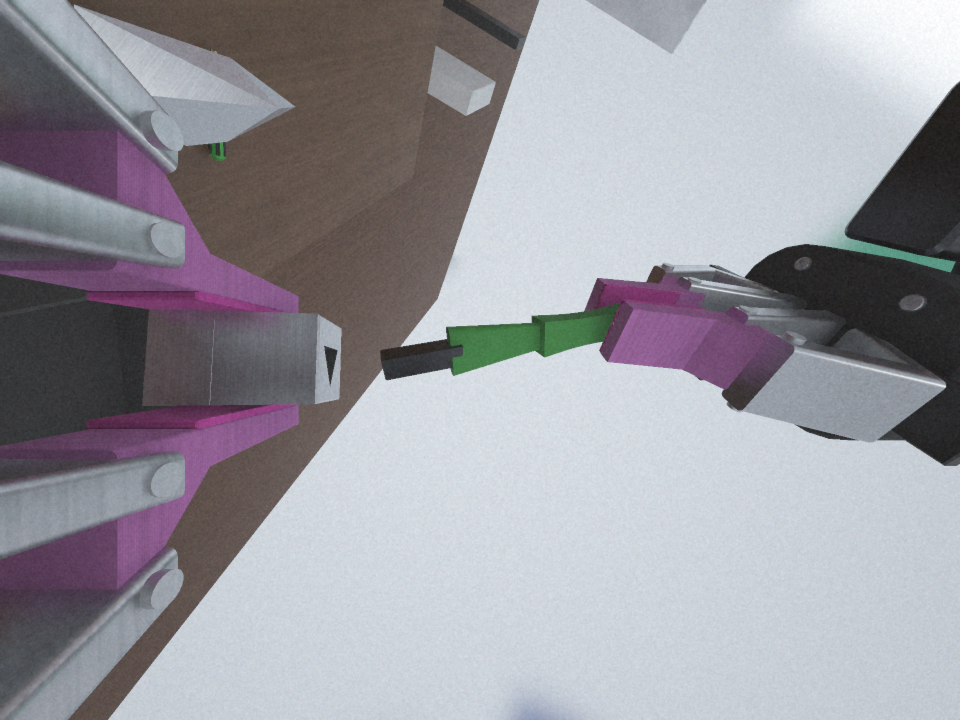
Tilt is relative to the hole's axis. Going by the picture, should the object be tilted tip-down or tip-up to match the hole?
tip-up
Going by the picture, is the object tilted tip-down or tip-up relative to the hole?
tip-down
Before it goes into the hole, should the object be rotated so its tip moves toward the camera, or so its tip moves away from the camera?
It should be rotated so its tip moves away from the camera.
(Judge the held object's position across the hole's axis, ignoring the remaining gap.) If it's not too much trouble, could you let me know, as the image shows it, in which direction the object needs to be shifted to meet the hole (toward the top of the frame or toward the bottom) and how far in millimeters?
Toward the top of the frame, 0.6 mm
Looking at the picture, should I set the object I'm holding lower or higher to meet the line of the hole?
higher
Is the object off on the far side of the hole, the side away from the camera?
Yes
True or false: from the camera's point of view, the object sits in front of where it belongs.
False
